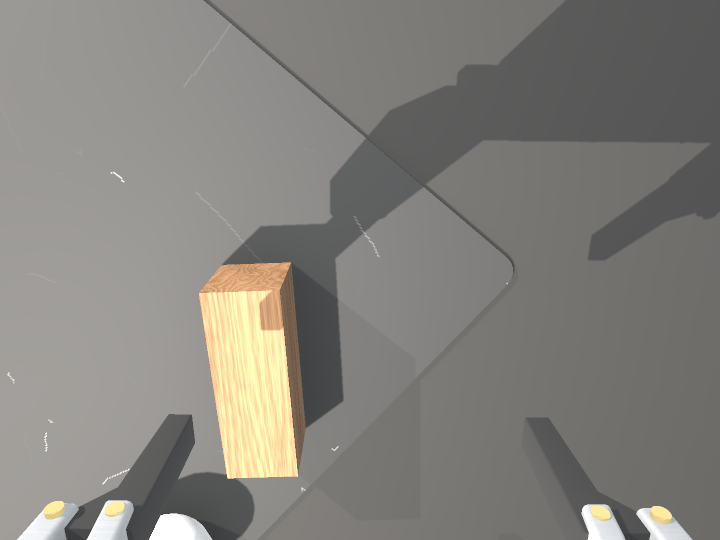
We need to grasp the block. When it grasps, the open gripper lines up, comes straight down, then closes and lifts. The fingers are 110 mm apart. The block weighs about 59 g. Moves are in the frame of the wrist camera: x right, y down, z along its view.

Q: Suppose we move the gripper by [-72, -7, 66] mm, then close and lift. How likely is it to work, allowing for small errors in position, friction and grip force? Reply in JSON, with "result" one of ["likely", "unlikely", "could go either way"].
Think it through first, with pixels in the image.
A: Open fingertips: [85, 368] and [322, 370]
Their height above the table: 12 mm
Way in: clear.
The fingers overlap it by 23 mm from their tips.
Width at the pads: 31 mm
Once gripped, the pads press on it head-on.
Weight: about 59 g
Center of mass: [259, 369], 3 mm horizontally from the middle of where it's gripped
The pads can hold that.
Answer: {"result": "likely"}

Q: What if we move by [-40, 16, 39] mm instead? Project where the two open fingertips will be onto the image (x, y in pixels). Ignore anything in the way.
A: [127, 438] and [394, 441]

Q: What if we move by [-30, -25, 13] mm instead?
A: [122, 347] and [429, 349]

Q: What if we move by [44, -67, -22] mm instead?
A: [321, 223] and [699, 226]

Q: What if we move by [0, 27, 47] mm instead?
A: [229, 458] and [487, 460]
